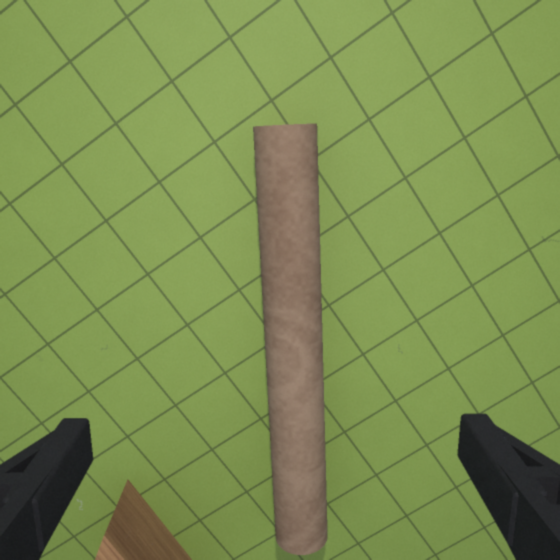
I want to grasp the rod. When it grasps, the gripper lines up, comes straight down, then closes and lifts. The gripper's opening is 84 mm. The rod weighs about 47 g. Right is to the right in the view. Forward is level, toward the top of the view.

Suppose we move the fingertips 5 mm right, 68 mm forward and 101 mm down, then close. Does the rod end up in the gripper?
Yes

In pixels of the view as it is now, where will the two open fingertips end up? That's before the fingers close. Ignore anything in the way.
(176, 131) and (400, 129)

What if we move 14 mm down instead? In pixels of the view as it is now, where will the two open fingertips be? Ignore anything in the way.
(109, 409) and (440, 406)

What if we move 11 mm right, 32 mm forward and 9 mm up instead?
(120, 319) and (543, 315)

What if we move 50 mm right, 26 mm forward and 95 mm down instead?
(294, 244) and (510, 242)
